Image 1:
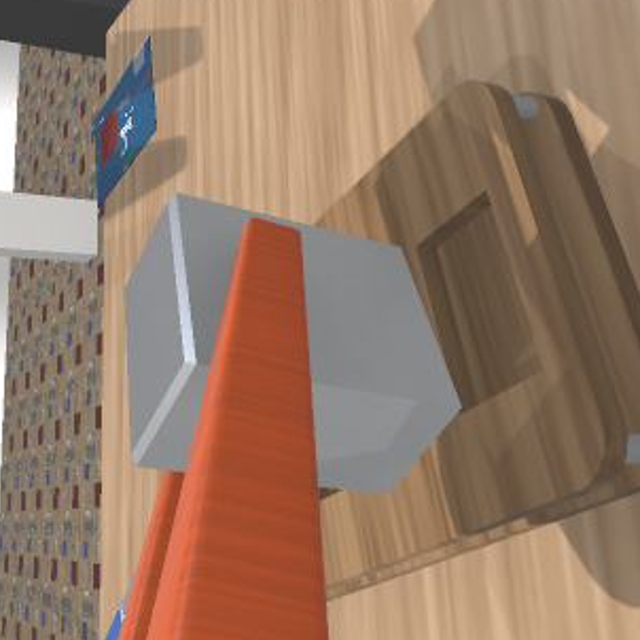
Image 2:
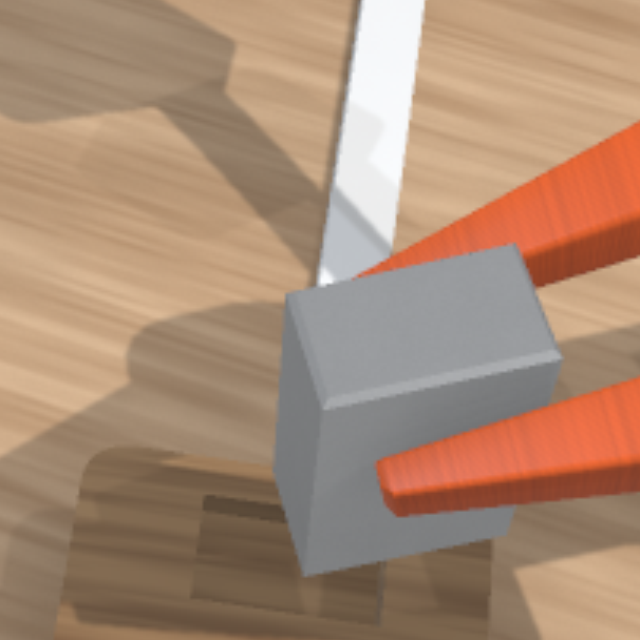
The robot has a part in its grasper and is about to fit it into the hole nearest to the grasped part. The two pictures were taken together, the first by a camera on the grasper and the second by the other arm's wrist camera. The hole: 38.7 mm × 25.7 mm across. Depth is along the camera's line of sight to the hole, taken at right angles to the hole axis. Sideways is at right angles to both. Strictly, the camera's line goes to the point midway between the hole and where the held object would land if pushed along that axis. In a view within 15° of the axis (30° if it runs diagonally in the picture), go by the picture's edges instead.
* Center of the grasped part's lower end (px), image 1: (400, 365)
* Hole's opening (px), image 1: (472, 302)
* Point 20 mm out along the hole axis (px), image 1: (393, 297)
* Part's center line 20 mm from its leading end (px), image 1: (305, 348)
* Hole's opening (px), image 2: (291, 559)
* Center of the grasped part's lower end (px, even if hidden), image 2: (386, 506)
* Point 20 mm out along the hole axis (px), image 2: (312, 500)
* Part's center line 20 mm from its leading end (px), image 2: (399, 437)
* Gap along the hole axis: 21.8 mm
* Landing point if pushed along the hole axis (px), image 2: (357, 570)
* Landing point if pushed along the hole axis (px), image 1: (489, 366)
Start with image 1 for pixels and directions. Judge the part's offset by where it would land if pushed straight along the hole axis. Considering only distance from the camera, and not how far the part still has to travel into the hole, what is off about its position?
It is too close to the camera
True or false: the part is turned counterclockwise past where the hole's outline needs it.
True
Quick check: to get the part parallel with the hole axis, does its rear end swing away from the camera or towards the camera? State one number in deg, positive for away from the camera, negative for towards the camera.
-4
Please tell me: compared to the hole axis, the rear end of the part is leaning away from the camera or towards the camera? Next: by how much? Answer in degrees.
4 degrees away
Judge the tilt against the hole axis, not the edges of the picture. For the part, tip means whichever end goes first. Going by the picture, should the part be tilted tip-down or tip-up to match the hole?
tip-up
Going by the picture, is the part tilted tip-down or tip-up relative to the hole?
tip-down
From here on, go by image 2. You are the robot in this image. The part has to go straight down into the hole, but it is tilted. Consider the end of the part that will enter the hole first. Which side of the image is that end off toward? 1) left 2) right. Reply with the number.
2
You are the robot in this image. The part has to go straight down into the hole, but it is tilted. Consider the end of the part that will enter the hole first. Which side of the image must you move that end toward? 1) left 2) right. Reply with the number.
1
